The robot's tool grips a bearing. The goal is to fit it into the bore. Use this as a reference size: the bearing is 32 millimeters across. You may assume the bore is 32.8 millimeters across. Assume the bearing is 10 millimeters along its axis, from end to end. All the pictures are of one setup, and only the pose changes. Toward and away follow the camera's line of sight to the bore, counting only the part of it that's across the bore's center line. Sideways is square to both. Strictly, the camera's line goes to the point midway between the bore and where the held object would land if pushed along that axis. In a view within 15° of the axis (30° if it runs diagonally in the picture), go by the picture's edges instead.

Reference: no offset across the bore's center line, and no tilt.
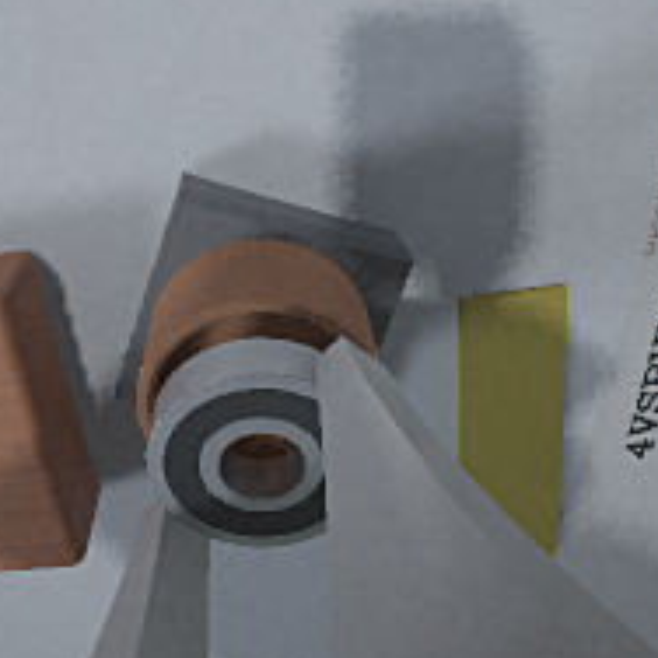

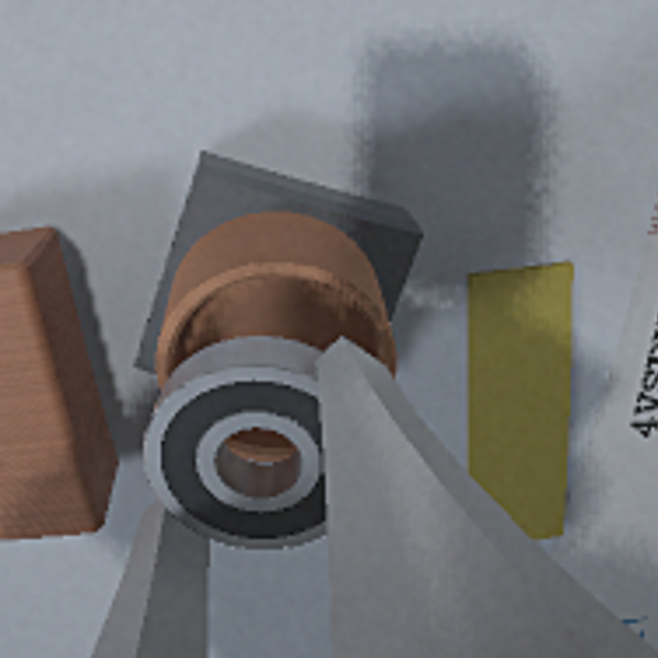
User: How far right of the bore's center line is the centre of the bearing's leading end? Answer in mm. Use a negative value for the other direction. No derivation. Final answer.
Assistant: -2.2
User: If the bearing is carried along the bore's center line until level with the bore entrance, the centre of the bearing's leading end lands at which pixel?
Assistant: (263, 387)

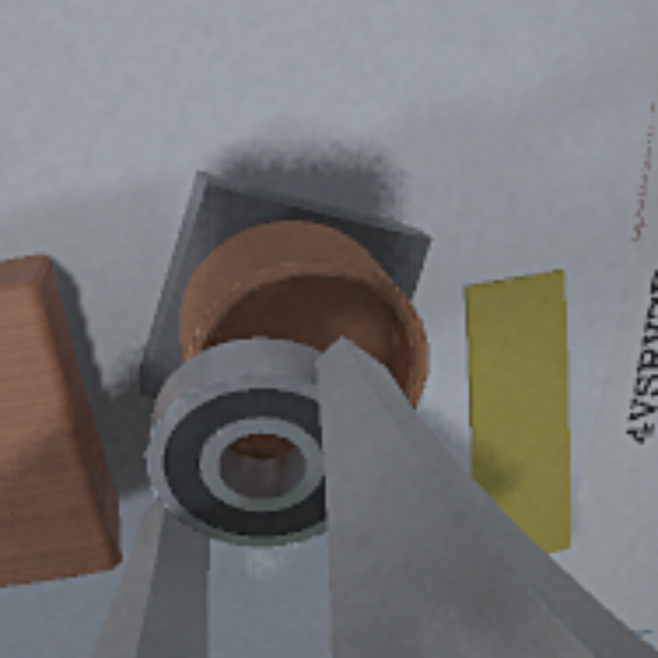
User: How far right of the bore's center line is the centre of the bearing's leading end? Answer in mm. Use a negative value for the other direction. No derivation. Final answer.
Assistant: -9.7
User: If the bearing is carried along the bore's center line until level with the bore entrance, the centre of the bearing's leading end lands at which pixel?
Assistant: (255, 406)

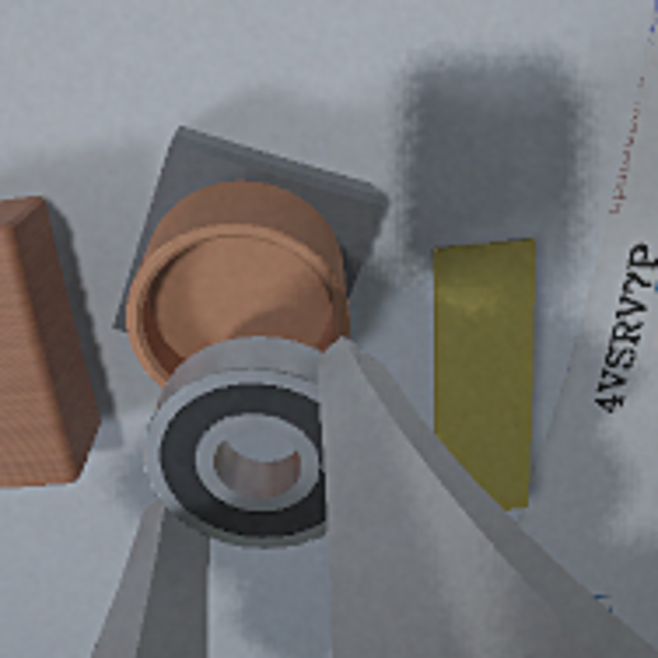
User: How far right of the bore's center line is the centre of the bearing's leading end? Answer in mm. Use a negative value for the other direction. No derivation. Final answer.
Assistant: +5.7
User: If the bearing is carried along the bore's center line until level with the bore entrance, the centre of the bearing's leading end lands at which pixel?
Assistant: (268, 352)

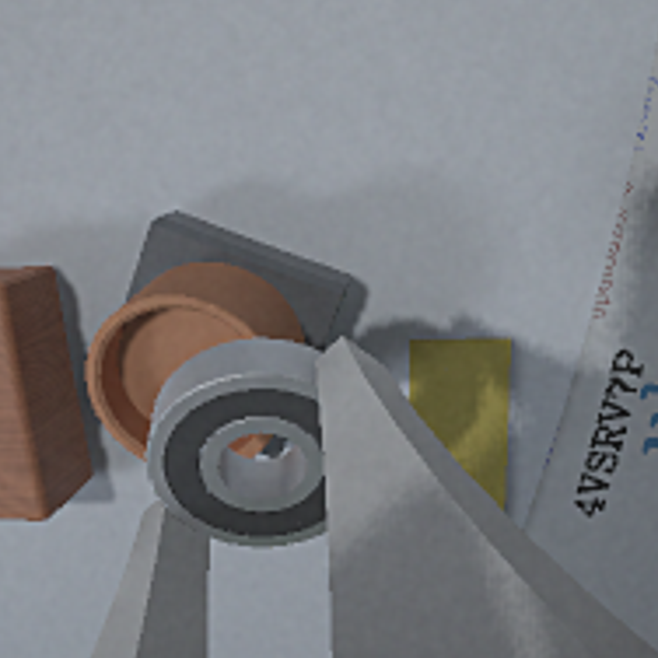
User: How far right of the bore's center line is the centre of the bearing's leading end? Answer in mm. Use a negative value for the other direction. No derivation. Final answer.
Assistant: +14.7
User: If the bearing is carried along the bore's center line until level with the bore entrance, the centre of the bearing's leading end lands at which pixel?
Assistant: (300, 352)

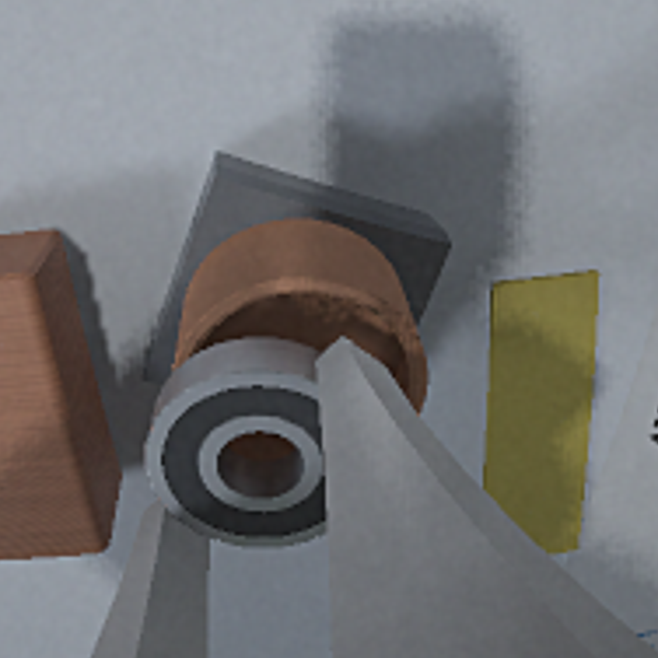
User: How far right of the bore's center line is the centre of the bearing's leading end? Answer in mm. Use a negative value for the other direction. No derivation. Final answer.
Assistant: -6.0
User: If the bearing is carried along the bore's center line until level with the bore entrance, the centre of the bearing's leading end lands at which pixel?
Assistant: (262, 415)

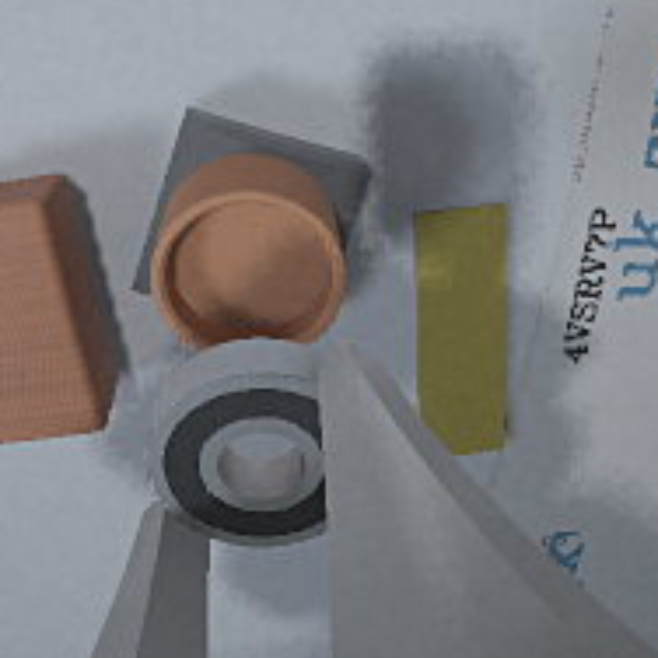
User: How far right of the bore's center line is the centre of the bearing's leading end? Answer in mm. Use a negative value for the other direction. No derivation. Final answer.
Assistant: +2.1
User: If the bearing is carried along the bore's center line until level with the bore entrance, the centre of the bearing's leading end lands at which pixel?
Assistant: (259, 290)
